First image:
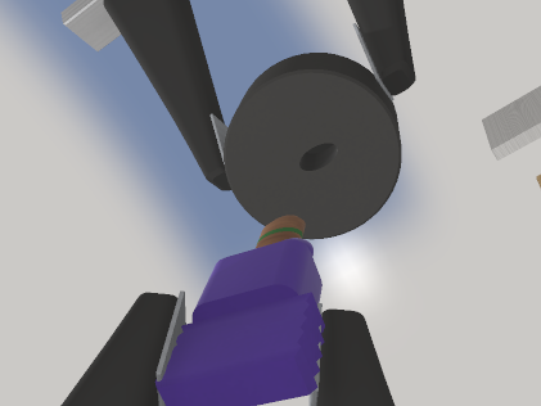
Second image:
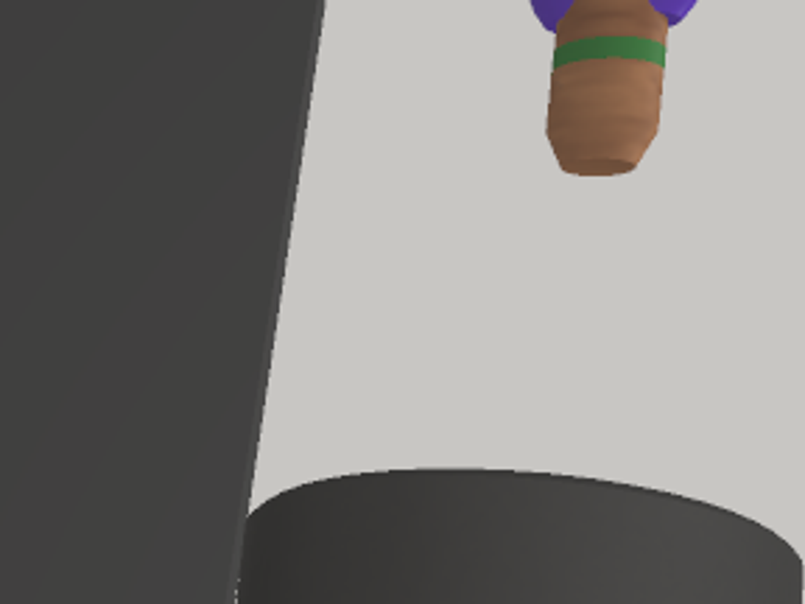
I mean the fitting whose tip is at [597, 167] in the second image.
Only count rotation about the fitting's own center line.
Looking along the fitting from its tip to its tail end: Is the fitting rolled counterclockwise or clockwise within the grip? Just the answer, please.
clockwise
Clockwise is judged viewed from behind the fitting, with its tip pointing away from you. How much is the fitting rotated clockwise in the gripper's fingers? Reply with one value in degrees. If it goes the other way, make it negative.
-24
